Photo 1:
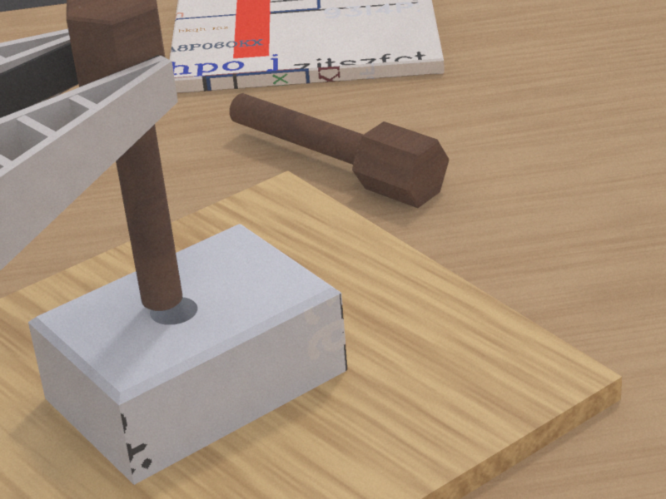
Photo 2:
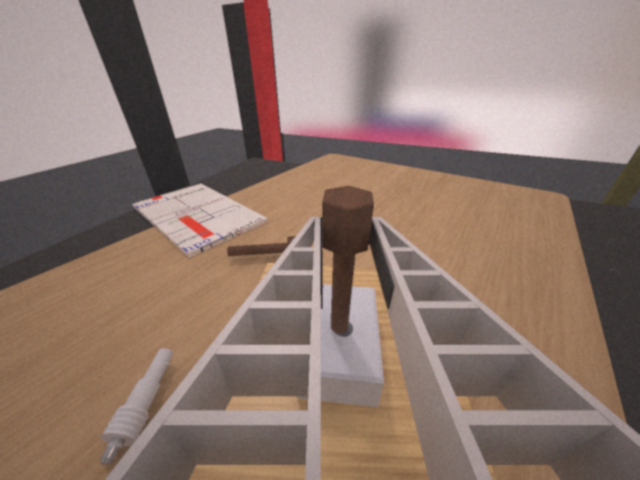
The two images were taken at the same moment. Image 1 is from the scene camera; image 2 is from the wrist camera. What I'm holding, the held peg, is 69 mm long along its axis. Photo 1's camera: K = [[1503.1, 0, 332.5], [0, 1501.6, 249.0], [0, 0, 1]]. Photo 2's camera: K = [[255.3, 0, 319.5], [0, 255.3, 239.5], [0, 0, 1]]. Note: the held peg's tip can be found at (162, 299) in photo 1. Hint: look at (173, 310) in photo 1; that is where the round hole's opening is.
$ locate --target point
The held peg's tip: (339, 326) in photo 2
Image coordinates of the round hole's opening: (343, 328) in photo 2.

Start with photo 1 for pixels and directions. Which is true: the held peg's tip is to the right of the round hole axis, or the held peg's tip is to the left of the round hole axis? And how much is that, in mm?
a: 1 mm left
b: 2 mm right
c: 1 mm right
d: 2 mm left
d
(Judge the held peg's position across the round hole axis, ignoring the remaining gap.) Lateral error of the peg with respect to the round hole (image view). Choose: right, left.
Left
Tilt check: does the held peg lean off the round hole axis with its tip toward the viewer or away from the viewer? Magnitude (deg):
Away, 1.0°
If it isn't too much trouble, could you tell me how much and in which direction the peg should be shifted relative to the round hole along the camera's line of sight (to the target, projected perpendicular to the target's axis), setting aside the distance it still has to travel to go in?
1 mm toward the camera
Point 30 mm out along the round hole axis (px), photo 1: (154, 188)
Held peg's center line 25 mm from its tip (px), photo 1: (145, 199)
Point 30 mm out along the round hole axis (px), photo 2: (346, 282)
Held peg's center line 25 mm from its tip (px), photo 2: (341, 289)
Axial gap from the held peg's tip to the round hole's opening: 2 mm
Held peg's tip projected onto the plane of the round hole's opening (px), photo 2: (339, 329)
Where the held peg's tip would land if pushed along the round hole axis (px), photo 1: (163, 309)
